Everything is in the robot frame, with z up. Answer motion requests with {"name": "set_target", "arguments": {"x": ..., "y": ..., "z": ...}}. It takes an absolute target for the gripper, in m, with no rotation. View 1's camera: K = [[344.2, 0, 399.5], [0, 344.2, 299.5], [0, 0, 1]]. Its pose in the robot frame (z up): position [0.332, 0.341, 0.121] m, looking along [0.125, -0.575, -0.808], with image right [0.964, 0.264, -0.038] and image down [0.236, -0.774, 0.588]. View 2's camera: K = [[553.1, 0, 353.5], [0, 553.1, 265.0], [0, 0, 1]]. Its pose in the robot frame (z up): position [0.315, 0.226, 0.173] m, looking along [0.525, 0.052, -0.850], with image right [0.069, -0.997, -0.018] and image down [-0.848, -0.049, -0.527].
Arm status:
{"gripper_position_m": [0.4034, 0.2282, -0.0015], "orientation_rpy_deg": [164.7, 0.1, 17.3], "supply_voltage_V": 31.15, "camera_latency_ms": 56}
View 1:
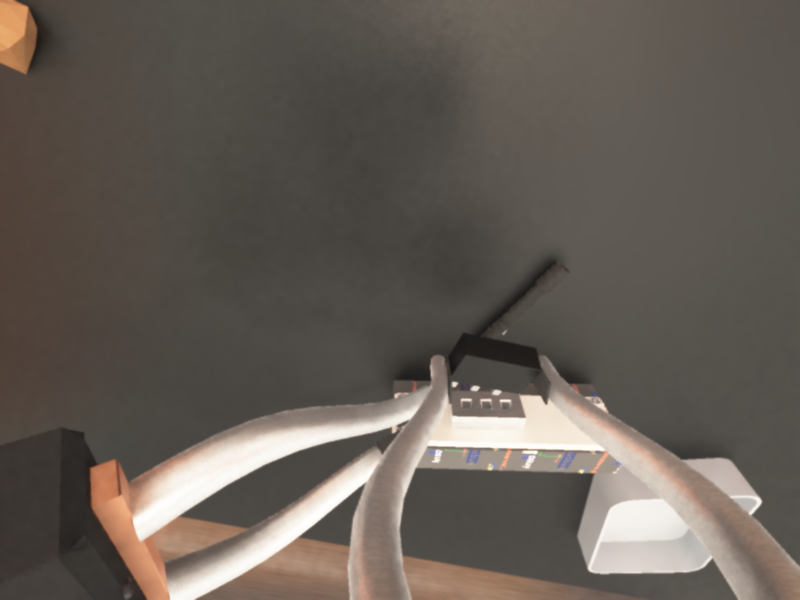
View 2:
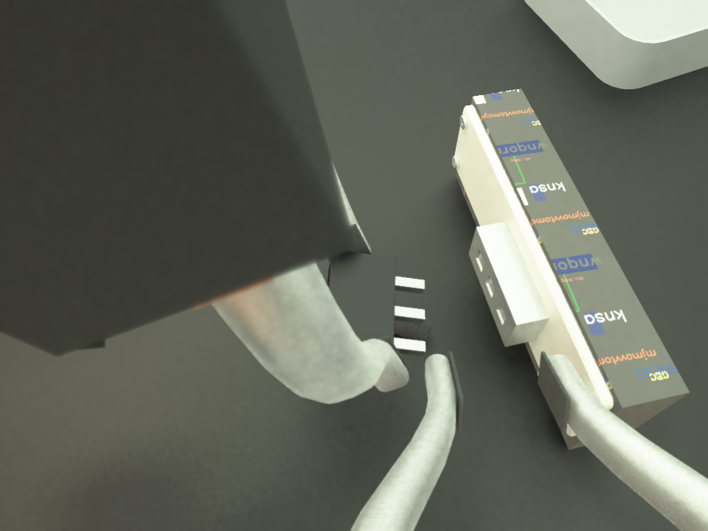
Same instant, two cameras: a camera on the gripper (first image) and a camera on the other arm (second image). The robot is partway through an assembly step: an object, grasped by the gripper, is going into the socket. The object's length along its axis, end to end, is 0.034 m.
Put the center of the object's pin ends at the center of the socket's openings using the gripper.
{"name": "set_target", "arguments": {"x": 0.4252, "y": 0.2014, "z": -0.0156}}
